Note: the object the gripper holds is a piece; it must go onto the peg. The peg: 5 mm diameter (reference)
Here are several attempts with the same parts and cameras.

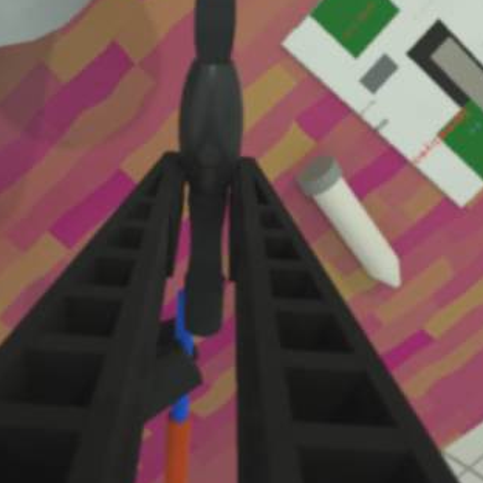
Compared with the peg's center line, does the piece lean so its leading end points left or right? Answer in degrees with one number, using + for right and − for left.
2
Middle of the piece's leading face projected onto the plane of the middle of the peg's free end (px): [202, 334]
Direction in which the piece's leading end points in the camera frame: [-0.04, 0.91, 0.40]
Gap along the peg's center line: 3 mm

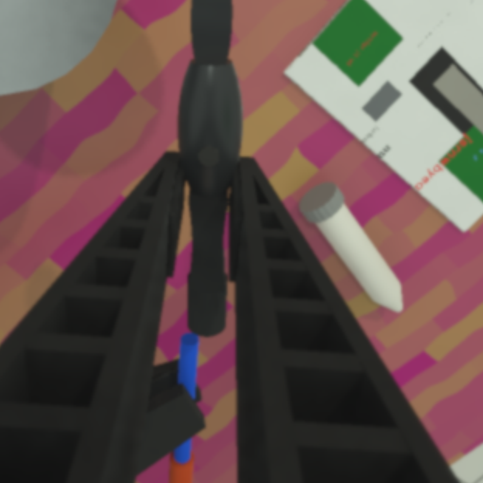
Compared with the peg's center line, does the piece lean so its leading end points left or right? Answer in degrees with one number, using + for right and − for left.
3
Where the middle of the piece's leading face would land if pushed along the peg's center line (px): [203, 367]
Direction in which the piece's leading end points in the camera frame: [-0.02, 0.91, 0.41]
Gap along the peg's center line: 14 mm

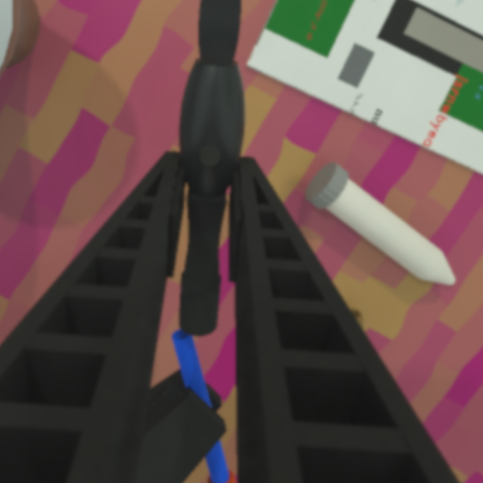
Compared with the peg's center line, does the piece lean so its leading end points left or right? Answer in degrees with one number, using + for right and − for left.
-15
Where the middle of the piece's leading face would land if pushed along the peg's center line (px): [200, 332]
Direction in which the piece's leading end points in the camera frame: [-0.07, 0.91, 0.41]
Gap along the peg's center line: 2 mm

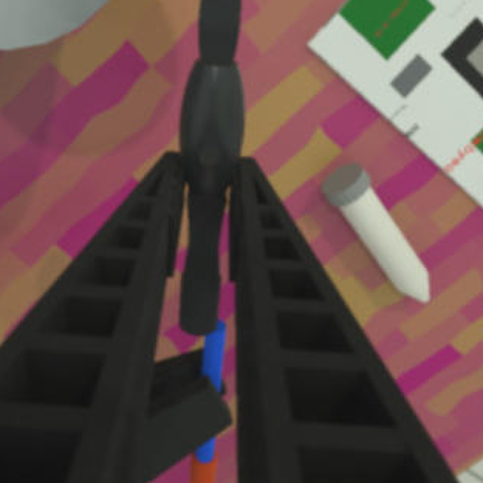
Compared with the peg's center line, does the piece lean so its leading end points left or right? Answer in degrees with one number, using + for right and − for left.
0
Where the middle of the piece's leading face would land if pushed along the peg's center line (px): [197, 324]
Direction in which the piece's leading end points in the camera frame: [-0.07, 0.91, 0.41]
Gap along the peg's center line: 0 mm

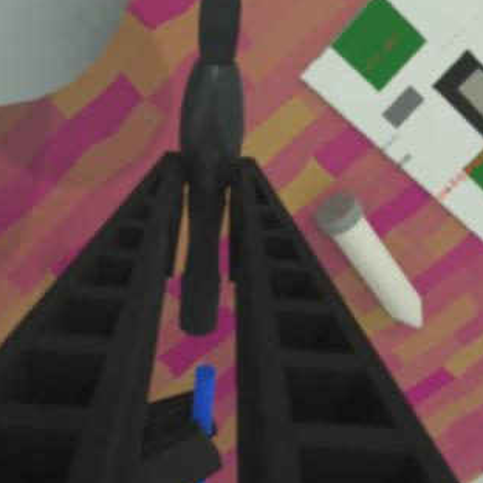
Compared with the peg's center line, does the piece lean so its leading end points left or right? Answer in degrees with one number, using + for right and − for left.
0
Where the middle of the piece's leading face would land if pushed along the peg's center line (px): [195, 362]
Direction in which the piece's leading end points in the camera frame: [-0.07, 0.91, 0.41]
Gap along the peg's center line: 12 mm

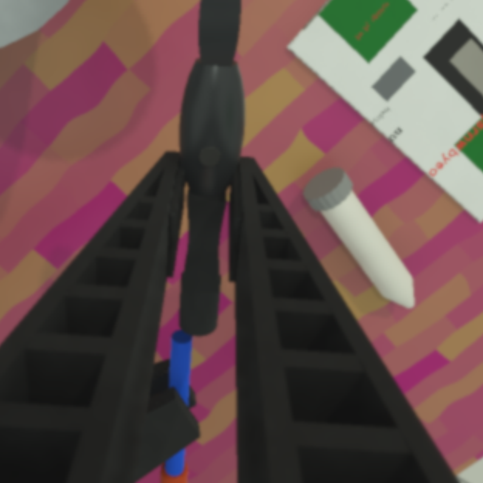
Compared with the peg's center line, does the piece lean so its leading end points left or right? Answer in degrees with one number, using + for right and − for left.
0
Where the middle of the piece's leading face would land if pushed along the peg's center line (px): [197, 326]
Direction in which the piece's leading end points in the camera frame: [-0.07, 0.91, 0.41]
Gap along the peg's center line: 1 mm

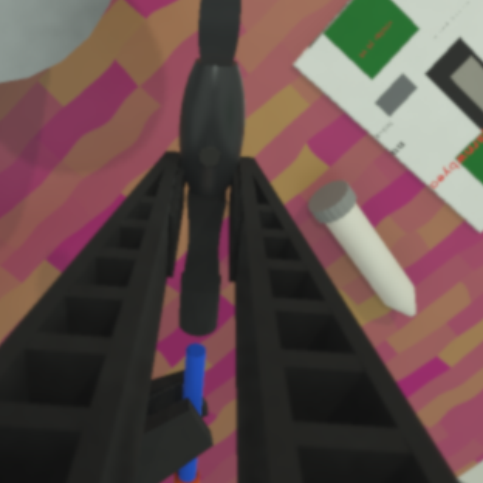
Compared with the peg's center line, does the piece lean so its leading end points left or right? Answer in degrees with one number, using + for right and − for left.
0
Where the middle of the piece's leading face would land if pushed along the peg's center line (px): [196, 350]
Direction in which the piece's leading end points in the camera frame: [-0.07, 0.91, 0.41]
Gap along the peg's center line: 8 mm

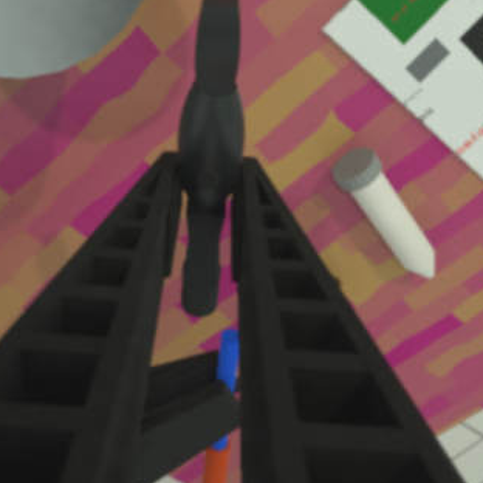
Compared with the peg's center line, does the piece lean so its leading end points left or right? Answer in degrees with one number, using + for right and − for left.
0
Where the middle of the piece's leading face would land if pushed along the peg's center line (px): [198, 316]
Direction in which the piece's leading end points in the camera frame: [-0.06, 0.77, 0.63]
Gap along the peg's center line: 5 mm
